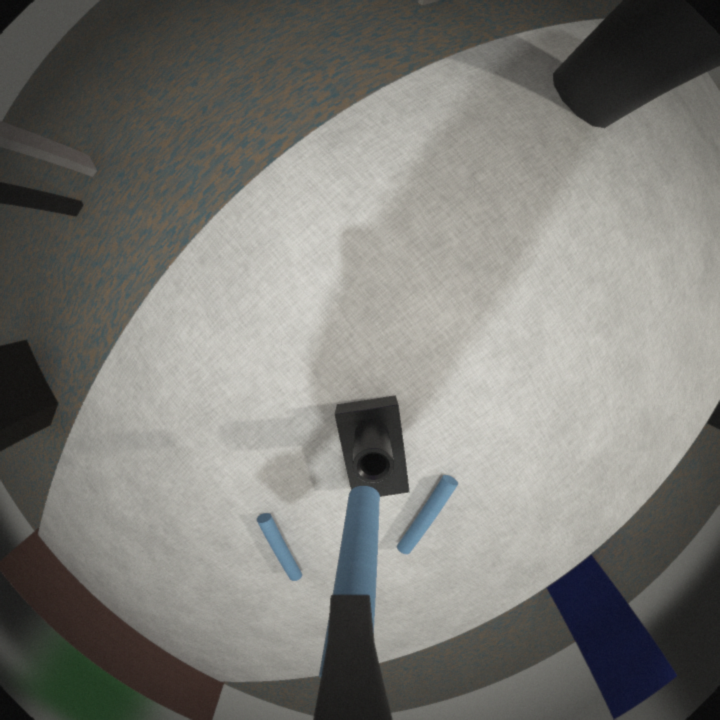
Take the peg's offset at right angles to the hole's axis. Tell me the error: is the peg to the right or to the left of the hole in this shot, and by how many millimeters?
To the left, 5.2 millimeters
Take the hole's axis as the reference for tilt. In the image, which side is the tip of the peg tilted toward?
Right
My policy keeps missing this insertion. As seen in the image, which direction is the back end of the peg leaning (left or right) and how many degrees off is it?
Left, 4 degrees
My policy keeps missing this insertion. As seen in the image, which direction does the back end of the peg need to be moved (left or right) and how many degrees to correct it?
Right, 4 degrees
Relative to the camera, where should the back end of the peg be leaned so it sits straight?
Toward the camera
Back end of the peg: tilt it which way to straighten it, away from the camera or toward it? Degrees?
Toward the camera, 6°
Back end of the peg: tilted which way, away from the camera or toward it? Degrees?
Away from the camera, 6°
